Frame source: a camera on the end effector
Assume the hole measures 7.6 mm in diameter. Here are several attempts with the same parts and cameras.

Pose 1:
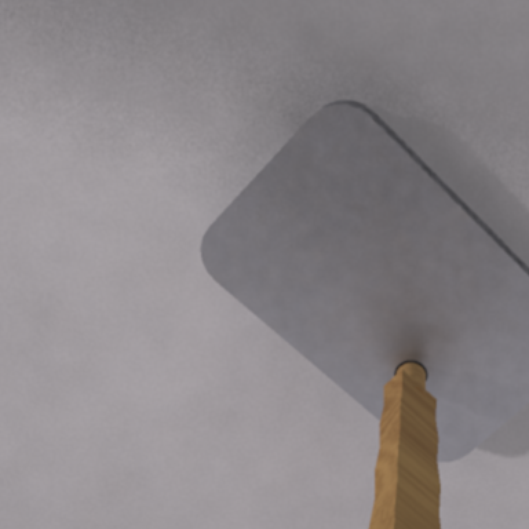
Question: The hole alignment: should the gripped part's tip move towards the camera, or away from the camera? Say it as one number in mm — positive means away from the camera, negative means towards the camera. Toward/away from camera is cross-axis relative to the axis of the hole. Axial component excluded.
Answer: 0.0

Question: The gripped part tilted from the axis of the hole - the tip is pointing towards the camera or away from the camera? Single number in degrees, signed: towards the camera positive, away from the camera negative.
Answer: 0

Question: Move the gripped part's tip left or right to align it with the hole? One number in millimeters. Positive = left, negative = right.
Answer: 0.0
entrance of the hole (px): [410, 375]
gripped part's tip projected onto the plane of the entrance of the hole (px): [410, 375]

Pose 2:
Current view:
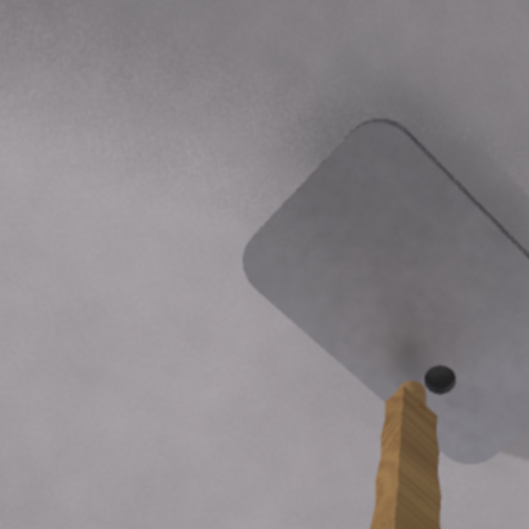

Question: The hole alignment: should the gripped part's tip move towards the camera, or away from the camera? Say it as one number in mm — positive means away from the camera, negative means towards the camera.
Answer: -0.3

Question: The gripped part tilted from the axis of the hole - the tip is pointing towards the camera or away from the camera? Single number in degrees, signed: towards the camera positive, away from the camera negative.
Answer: -2

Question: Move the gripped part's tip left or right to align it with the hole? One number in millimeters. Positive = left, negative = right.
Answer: -6.6
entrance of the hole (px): [440, 380]
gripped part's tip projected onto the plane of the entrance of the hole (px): [412, 381]

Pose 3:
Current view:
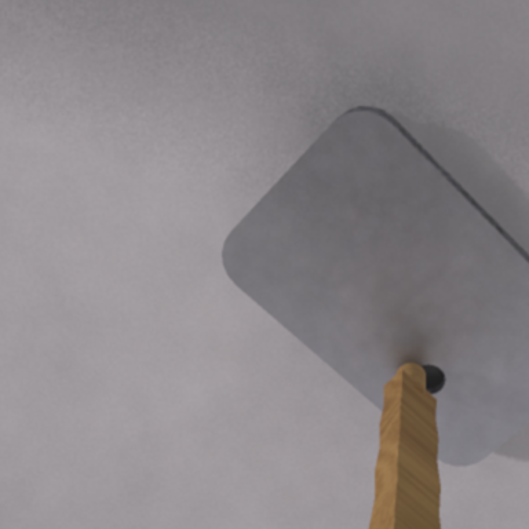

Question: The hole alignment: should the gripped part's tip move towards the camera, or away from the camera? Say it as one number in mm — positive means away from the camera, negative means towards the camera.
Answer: 1.2

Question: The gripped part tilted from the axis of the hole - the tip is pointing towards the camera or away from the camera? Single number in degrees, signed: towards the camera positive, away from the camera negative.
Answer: 0

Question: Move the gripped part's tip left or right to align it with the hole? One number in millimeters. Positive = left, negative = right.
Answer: -4.1
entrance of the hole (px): [428, 379]
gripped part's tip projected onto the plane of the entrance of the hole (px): [411, 374]
